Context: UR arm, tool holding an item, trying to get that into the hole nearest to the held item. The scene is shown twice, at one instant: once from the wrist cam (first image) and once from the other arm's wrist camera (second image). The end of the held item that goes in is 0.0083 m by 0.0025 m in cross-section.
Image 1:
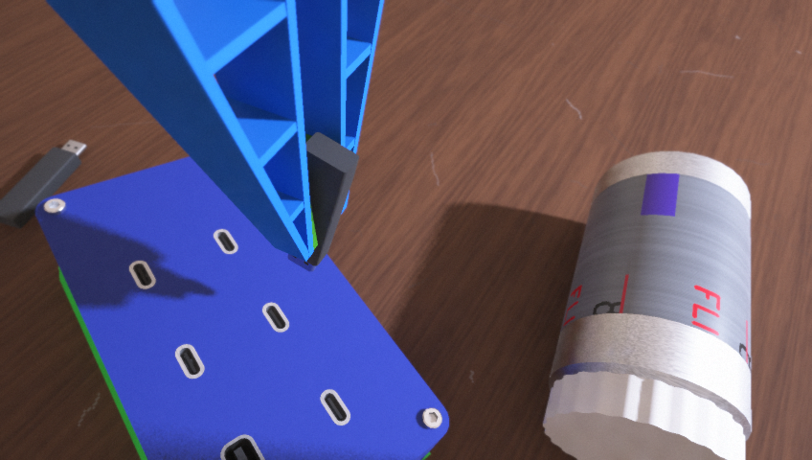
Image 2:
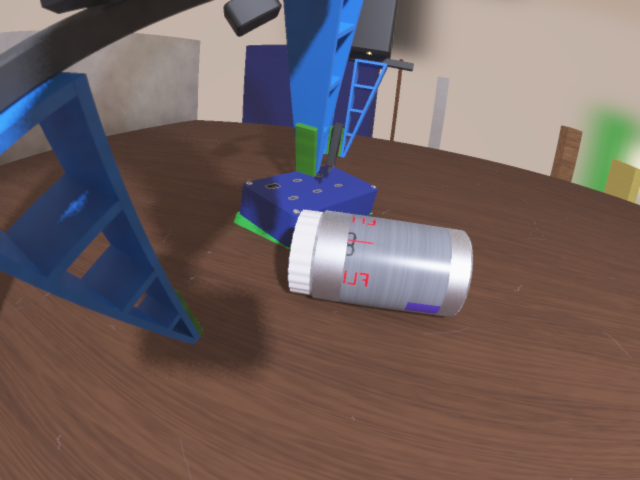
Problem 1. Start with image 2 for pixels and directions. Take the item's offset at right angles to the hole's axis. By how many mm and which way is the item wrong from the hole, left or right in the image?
6 mm right
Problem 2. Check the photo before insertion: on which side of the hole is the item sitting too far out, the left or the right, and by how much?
The right, 6 mm
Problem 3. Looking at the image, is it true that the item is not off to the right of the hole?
No
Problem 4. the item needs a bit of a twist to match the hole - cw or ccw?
cw
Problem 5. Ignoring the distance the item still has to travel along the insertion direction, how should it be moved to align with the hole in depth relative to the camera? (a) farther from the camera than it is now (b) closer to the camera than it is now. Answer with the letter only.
a
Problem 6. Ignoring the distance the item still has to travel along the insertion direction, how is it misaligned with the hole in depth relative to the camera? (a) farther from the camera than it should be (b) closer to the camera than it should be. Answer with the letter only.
b
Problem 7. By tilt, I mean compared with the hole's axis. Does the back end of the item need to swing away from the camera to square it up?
Yes
